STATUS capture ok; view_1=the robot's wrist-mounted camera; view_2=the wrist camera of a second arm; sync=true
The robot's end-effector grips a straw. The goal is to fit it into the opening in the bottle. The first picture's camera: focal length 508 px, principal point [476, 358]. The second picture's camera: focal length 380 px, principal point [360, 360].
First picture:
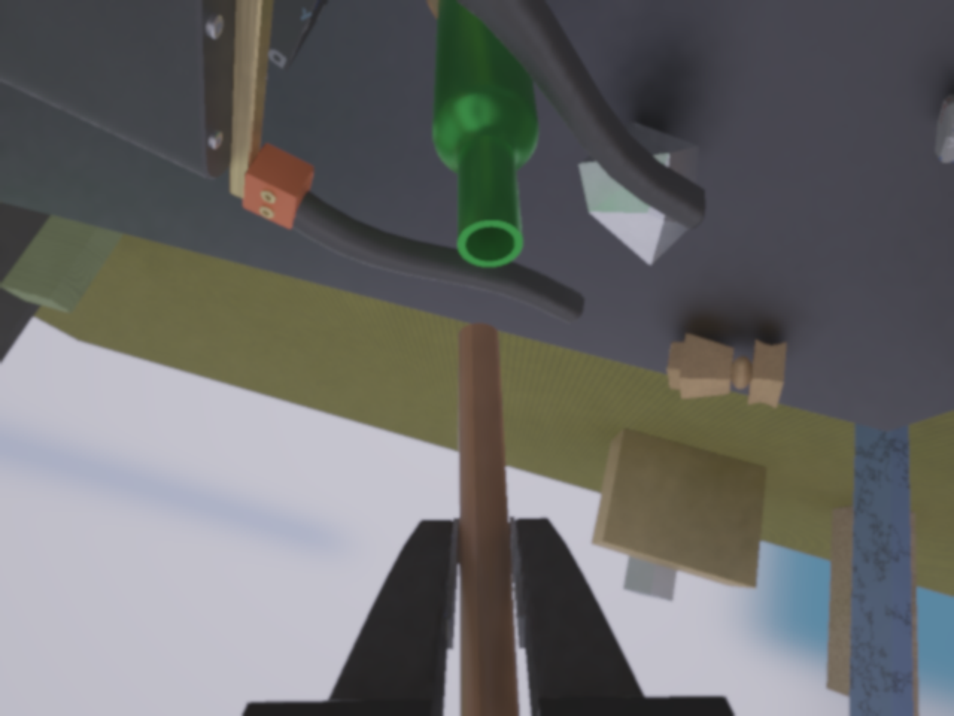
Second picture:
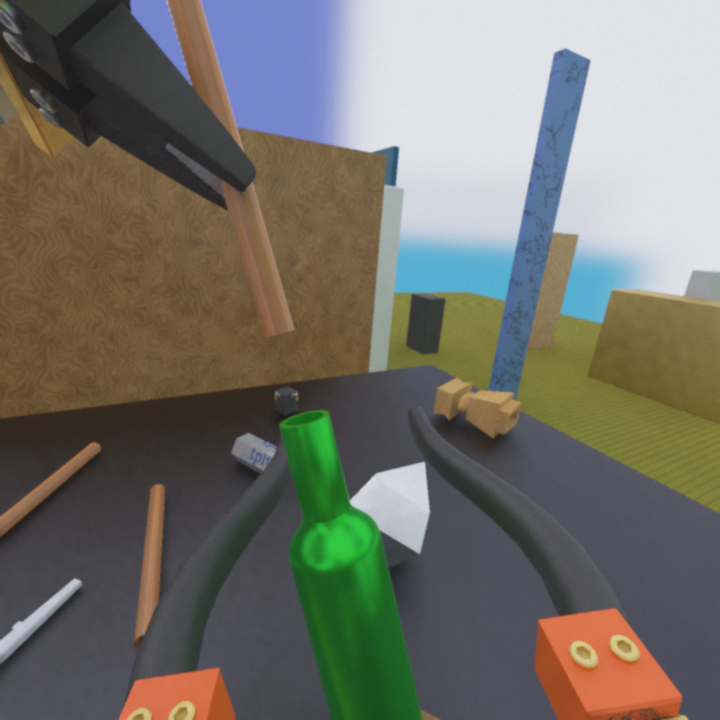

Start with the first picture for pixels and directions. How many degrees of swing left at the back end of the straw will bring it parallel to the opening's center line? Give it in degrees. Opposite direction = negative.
0
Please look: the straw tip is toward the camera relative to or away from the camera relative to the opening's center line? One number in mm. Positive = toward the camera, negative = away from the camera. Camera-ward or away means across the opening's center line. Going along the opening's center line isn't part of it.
2.0
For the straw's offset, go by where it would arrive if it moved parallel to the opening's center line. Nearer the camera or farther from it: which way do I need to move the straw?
Farther from it.
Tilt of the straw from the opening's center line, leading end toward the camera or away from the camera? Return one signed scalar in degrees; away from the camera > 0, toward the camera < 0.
2
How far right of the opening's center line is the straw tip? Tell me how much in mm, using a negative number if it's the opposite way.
-3.4
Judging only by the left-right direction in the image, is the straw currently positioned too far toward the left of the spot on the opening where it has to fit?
Yes
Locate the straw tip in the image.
[478, 335]
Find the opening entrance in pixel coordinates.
[490, 244]
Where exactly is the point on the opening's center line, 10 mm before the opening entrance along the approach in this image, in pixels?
[491, 276]
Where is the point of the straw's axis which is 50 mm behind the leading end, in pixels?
[486, 589]
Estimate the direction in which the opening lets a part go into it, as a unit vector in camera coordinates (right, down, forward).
[-0.02, -0.86, 0.51]
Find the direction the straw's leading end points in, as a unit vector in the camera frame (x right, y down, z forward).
[-0.02, -0.84, 0.55]
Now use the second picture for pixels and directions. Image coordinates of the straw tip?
[280, 333]
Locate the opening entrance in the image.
[304, 418]
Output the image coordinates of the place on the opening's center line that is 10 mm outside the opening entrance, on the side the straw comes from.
[296, 388]
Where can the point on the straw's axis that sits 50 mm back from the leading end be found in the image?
[229, 159]
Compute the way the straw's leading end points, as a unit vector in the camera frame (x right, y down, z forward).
[0.25, 0.96, 0.14]
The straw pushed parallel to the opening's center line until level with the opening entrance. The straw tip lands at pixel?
[302, 422]
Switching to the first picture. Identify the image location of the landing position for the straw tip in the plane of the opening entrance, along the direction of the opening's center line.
[476, 239]
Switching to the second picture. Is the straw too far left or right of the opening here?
left
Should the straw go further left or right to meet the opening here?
right
